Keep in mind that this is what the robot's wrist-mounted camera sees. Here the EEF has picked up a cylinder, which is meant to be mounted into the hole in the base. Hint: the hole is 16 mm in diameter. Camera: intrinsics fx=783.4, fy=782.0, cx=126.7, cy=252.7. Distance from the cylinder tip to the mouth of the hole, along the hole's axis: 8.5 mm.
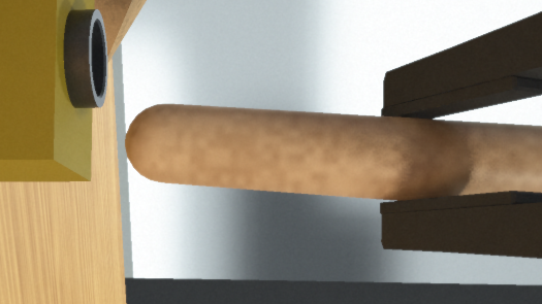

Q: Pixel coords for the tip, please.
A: [126, 140]

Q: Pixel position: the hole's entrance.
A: [99, 59]

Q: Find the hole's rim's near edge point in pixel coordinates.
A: [91, 57]

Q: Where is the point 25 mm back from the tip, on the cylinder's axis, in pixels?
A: [254, 149]

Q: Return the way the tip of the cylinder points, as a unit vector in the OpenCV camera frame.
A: [-0.98, -0.09, 0.16]

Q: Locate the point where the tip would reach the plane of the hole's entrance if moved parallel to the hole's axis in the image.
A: [84, 141]

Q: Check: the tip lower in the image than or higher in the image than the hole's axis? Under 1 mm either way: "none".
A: Lower

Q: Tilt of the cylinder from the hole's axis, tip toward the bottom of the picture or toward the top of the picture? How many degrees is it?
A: 4 degrees up

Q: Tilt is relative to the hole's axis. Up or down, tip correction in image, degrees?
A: Down 4°

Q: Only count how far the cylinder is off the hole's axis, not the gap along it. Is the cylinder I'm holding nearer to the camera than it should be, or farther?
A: It's nearer than it should be.

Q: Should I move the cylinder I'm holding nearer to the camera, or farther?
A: I should move it farther.

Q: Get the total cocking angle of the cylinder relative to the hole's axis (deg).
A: 4
